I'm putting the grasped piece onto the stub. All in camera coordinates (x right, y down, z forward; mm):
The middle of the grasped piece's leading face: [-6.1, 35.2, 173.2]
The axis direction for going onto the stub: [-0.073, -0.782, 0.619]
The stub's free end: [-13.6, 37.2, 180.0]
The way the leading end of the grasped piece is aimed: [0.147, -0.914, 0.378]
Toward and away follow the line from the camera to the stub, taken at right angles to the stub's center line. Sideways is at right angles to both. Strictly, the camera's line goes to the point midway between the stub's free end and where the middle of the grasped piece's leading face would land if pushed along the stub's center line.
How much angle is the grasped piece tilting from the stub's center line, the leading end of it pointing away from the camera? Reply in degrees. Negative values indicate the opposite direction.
-16
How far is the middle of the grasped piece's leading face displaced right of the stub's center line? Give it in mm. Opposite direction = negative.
7
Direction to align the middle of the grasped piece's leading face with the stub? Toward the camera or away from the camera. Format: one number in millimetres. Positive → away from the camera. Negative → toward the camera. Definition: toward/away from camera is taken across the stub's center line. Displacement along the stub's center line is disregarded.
7
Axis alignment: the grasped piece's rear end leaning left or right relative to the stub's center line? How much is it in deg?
left, 12 degrees
